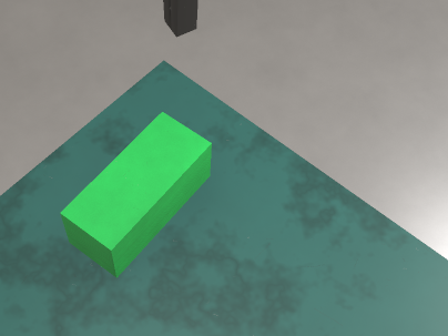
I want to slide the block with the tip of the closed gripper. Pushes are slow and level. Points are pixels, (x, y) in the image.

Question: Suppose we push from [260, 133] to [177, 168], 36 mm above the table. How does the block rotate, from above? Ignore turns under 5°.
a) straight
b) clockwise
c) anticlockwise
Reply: a
